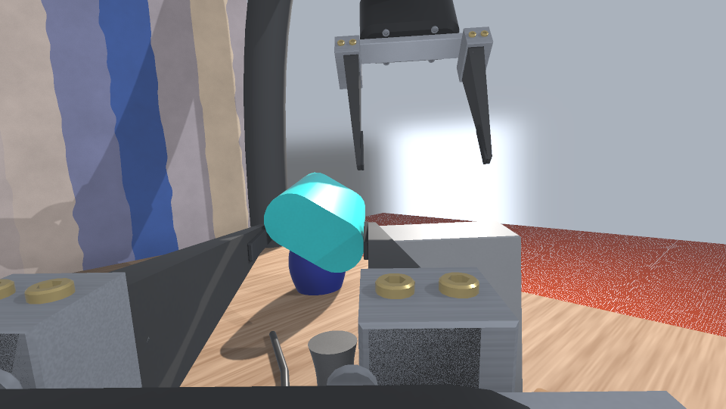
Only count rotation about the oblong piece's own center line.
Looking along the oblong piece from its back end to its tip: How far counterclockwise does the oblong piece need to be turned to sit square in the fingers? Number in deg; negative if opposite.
+32
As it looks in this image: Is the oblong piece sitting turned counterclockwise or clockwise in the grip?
Clockwise
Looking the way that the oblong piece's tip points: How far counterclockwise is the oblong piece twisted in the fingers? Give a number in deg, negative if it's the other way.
-32
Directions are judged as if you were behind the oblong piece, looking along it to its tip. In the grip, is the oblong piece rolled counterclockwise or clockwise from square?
Clockwise
